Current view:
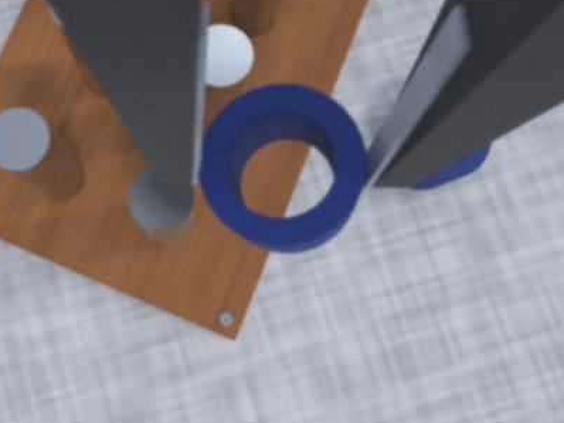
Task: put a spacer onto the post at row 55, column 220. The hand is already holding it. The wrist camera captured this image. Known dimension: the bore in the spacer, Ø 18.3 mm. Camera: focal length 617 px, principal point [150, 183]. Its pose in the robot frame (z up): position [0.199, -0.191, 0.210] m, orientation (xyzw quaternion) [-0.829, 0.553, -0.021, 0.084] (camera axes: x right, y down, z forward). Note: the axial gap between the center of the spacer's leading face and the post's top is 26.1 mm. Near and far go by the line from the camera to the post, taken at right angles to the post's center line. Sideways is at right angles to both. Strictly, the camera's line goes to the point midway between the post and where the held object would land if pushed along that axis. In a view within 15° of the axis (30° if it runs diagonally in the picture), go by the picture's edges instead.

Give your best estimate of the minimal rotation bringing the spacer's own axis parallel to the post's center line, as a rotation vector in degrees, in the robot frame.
[11, 4, 0]
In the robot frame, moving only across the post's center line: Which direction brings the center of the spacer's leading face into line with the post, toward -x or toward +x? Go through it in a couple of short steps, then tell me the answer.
Move to the right ≈ -23.7 mm, along [0.03, -1.00, 0.00]
Move further from the camera ≈ 31.0 mm, along [1.00, 0.03, 0.00]
x: -23.7 × 0.03 + 31.0 × 1.0 = 30.3 mm
=> +x
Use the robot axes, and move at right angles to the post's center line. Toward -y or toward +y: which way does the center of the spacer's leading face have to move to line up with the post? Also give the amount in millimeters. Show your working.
Move to the right ≈ -23.7 mm, along [0.03, -1.00, 0.00]
Move further from the camera ≈ 31.0 mm, along [1.00, 0.03, 0.00]
y: -23.7 × -1.0 + 31.0 × 0.03 = 24.6 mm
=> +y, 24.6 mm
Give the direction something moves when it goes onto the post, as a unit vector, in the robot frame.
[0.00, 0.00, -1.00]
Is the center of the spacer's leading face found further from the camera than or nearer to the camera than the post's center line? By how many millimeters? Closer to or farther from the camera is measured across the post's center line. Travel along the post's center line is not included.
Nearer, 31.0 mm
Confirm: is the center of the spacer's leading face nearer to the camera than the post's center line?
Yes
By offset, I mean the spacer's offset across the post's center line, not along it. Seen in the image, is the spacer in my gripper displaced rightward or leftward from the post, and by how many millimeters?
Rightward, 23.7 mm
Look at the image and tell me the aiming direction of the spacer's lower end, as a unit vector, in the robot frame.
[0.07, -0.20, -0.98]
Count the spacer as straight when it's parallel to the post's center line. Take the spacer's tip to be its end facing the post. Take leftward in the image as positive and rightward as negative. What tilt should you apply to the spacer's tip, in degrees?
11°
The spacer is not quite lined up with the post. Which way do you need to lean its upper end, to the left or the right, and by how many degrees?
To the right, 11°
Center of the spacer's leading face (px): [286, 184]
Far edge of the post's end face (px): [231, 26]
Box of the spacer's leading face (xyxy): [218, 117, 359, 253]
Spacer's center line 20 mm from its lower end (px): [280, 165]
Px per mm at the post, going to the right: 3.9
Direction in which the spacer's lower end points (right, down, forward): [0.27, 0.17, 0.95]
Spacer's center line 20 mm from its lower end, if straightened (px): [305, 165]
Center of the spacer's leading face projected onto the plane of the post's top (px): [269, 201]
